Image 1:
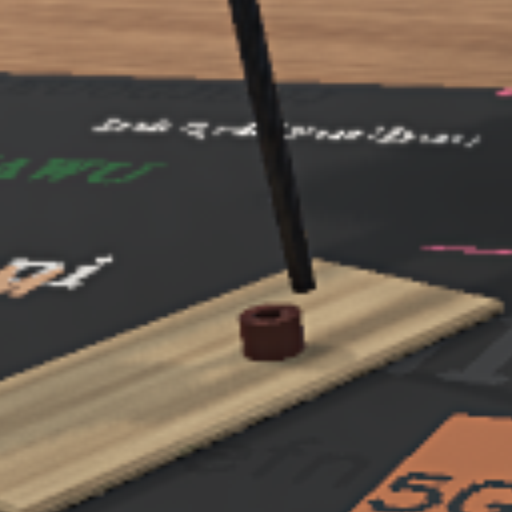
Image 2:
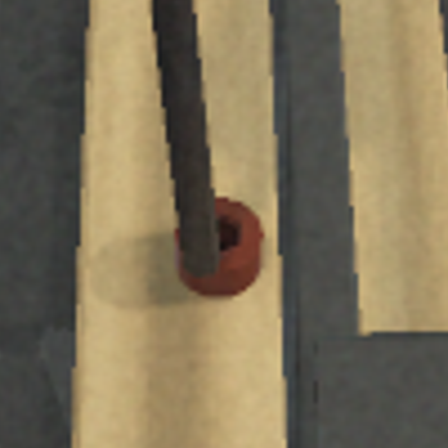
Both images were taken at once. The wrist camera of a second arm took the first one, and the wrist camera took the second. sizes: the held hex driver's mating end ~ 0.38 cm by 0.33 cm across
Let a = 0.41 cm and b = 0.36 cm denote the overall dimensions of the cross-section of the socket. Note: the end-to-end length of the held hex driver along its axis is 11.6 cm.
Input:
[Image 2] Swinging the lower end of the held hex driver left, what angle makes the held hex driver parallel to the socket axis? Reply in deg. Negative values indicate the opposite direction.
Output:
5
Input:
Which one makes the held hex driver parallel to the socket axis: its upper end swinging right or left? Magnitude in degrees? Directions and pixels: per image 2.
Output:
5° right
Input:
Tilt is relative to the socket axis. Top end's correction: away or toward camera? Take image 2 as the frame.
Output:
toward
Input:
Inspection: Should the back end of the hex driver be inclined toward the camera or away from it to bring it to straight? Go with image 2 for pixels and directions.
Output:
The back end should be inclined 10° toward the camera.
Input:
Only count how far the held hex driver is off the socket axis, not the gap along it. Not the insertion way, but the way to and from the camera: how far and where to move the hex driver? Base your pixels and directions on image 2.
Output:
5.4 mm farther from the camera
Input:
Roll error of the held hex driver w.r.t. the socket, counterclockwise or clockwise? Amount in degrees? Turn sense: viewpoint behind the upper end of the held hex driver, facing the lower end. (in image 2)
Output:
Can't tell exactly from this view: somewhere between 21° clockwise and 12° counterclockwise. A closer look or another angle would help.
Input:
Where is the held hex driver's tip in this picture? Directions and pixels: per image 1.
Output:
(304, 288)
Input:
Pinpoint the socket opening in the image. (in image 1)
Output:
(269, 313)
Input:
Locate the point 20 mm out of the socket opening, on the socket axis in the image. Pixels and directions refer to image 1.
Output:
(252, 177)
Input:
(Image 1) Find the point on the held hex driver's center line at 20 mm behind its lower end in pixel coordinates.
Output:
(277, 162)
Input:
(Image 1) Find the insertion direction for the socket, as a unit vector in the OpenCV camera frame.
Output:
[0.06, 0.93, 0.37]
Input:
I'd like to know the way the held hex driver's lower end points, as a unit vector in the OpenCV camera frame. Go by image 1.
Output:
[0.10, 0.83, 0.54]
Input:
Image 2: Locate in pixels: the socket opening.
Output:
(219, 233)
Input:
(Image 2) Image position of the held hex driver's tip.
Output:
(202, 265)
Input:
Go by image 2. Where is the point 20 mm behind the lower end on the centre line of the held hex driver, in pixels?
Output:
(185, 120)
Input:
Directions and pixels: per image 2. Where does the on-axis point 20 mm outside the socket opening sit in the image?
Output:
(223, 118)
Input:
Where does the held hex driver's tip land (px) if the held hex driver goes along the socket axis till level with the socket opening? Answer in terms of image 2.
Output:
(201, 278)
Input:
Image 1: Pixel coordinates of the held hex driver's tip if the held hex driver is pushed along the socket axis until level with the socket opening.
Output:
(306, 304)
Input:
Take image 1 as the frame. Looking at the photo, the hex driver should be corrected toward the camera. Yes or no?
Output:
Yes
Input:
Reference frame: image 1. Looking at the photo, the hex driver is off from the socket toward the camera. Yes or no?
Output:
No
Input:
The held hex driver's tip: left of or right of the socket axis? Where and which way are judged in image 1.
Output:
right
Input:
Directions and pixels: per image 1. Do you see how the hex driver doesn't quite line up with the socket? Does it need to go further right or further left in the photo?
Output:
It needs to go further left.
